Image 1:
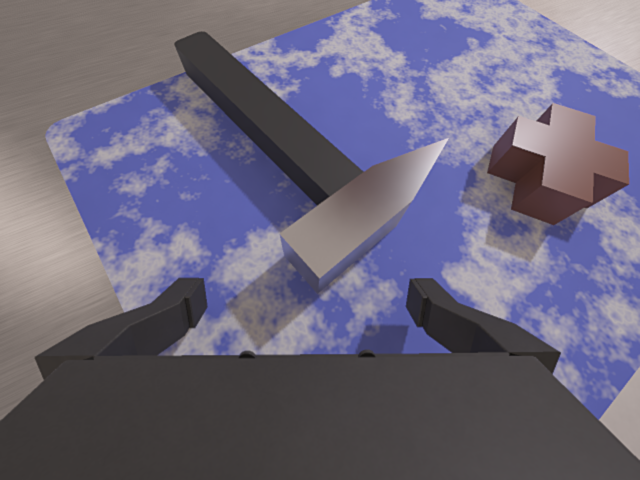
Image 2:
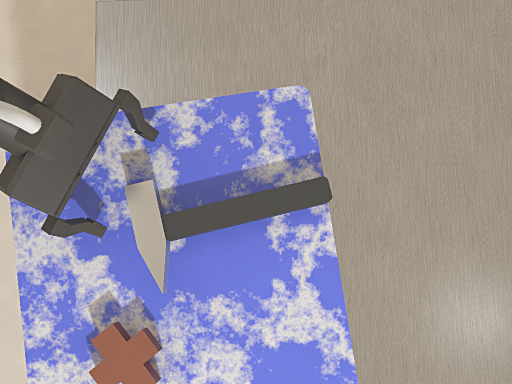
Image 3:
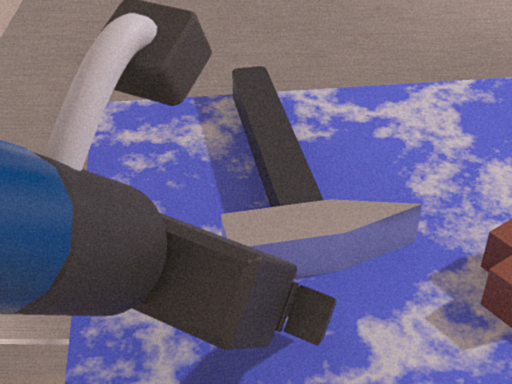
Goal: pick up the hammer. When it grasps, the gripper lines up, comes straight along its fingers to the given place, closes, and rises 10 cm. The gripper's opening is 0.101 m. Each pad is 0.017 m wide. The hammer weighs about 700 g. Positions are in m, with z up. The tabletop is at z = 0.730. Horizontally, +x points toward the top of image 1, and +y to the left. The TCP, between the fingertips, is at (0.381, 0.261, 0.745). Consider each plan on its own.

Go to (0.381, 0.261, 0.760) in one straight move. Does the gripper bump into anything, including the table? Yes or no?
No

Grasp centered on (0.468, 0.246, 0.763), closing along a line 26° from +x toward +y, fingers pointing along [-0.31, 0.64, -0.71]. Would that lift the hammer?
No

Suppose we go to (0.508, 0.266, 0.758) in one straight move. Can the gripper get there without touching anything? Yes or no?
No
